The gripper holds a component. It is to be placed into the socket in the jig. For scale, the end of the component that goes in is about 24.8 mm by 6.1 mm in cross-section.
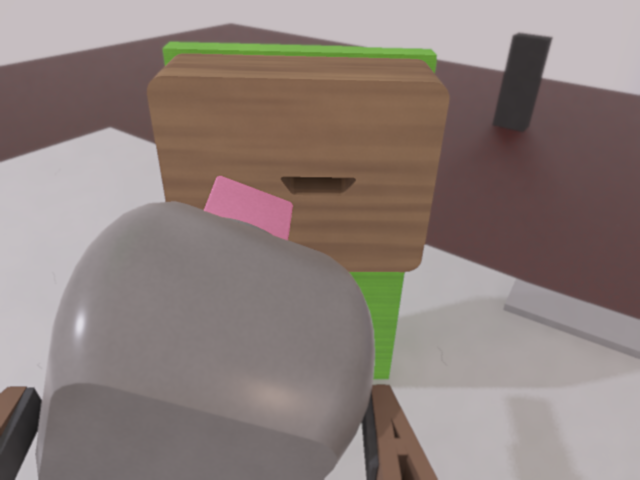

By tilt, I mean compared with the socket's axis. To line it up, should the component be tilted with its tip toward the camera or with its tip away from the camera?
Tilt it 6° with its tip away from the camera.

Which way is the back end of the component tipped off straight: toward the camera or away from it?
The back end is tipped away from the camera.

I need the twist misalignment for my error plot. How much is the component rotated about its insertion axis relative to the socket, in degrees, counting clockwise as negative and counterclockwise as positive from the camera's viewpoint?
-22°

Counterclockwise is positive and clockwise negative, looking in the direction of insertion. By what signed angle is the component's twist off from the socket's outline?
-22°

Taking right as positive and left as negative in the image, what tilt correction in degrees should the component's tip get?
-2°

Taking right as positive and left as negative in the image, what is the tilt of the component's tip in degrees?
2°

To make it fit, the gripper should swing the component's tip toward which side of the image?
Left

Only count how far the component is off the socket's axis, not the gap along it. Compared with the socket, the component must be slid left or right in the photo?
Right

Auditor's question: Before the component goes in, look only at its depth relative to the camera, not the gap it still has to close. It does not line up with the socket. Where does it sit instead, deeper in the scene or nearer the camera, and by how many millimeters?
Nearer the camera, 2.2 mm
